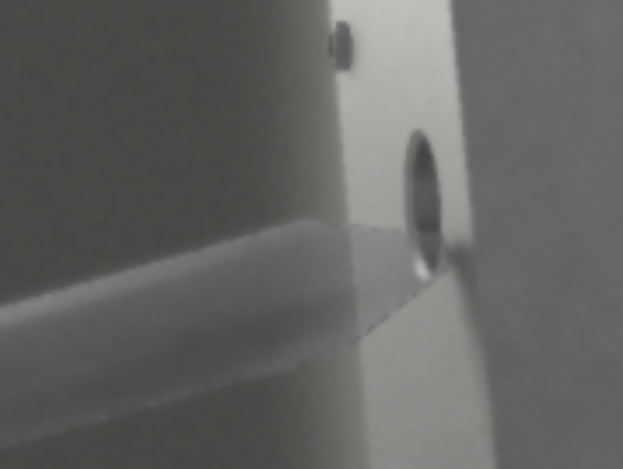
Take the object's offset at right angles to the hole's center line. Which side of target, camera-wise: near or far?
Near.
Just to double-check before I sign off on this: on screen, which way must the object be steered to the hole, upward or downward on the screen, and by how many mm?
Upward, 3.1 mm
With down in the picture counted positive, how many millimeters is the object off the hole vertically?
3.1 mm
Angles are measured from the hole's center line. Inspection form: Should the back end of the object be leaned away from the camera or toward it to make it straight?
The back end should be leaned 8° toward the camera.
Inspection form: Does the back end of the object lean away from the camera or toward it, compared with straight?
The back end leans 8° away from the camera.
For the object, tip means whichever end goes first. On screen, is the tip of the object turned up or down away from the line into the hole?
up
